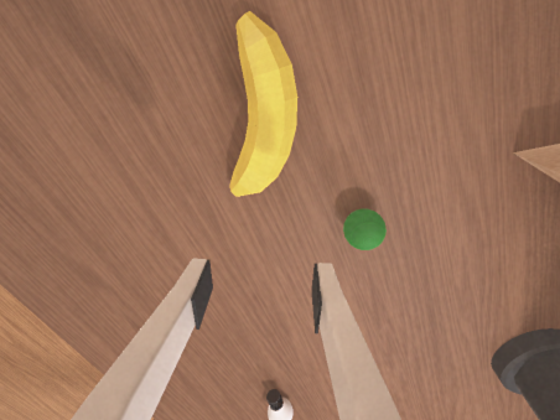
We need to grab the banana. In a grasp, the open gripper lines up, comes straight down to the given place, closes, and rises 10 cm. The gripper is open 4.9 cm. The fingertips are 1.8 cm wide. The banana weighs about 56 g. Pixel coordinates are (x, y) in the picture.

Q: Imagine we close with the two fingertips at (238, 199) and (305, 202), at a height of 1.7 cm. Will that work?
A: No.
